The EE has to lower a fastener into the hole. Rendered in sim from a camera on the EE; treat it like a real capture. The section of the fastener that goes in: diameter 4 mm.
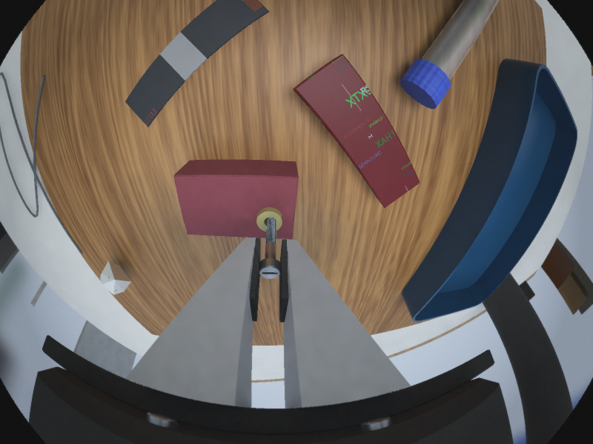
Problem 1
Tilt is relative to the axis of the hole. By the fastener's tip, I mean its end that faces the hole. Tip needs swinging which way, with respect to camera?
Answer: Away from the camera.
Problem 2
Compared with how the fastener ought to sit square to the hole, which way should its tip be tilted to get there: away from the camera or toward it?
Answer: Away from the camera
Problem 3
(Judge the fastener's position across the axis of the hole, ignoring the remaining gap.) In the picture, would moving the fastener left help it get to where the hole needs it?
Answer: Yes
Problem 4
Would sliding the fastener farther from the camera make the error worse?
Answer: No
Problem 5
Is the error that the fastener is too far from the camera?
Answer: No
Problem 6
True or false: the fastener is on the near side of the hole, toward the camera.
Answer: True
